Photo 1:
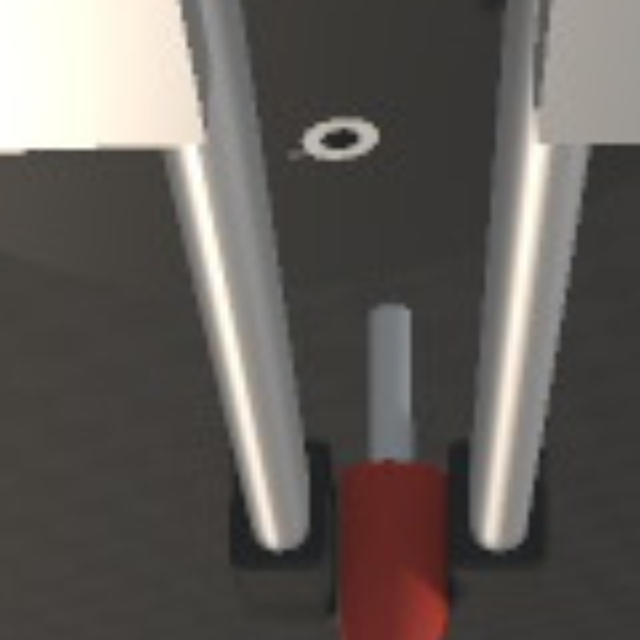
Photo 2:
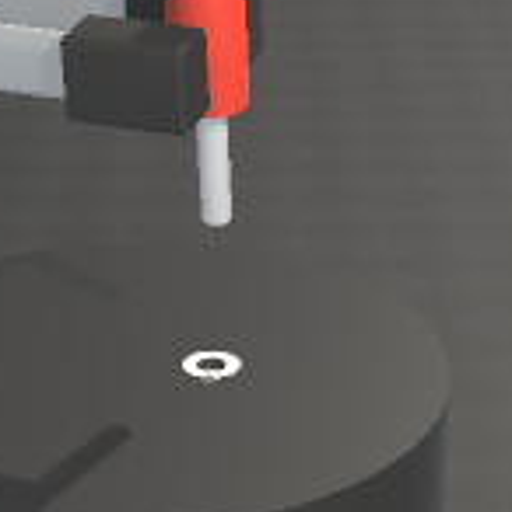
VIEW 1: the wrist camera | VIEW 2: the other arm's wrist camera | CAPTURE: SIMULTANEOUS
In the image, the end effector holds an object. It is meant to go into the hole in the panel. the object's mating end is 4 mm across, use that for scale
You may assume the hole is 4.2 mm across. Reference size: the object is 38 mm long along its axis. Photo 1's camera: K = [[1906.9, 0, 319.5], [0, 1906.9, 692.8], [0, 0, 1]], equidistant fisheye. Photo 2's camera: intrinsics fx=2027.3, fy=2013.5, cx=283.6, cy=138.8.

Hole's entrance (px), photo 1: [340, 139]
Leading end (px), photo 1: [391, 308]
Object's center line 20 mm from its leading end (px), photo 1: [391, 499]
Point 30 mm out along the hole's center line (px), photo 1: [372, 404]
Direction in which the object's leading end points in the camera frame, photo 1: [0.01, -0.97, 0.25]
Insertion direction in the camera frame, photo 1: [-0.10, -0.96, 0.25]
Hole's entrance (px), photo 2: [211, 364]
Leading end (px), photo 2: [217, 221]
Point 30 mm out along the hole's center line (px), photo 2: [210, 161]
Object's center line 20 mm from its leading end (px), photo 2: [209, 87]
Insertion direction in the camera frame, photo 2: [-0.01, 0.94, 0.35]
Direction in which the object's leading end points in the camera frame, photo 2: [0.03, 0.89, 0.45]
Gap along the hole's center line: 20 mm
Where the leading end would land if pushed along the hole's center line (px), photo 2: [217, 355]
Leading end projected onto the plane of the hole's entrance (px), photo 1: [368, 134]

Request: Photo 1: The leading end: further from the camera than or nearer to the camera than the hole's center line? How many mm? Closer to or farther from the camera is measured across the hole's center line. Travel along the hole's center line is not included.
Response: 0 mm

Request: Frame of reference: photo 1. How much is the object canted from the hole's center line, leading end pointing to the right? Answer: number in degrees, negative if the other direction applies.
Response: 6

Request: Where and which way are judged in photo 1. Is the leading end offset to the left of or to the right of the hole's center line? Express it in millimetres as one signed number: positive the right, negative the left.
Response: 3

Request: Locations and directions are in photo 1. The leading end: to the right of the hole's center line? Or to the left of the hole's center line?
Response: Right

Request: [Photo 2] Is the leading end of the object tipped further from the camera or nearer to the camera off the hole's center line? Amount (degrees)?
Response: 6 degrees further

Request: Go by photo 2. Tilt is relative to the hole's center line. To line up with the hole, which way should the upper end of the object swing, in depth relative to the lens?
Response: Away from the lens
